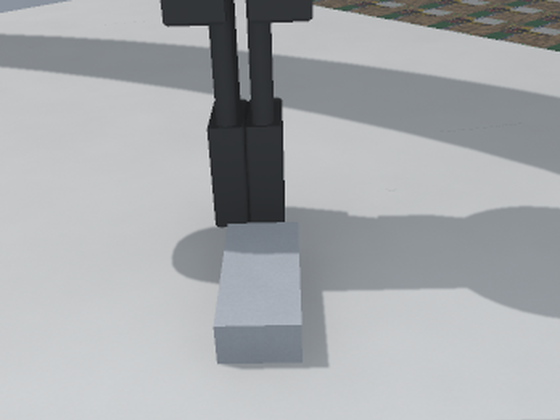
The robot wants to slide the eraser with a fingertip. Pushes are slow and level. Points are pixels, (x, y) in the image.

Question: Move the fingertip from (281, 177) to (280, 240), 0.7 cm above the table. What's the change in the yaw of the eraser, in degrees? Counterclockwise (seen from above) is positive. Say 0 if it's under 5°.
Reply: 0
